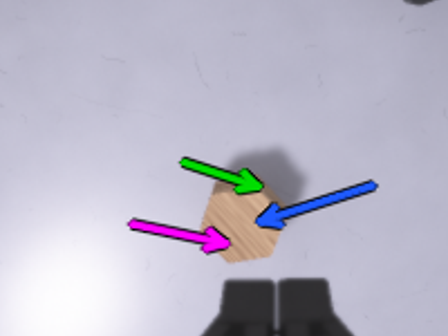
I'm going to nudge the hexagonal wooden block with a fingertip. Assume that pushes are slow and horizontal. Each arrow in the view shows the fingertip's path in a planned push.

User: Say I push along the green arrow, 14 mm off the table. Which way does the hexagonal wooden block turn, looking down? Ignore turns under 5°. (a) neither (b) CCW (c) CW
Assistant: c
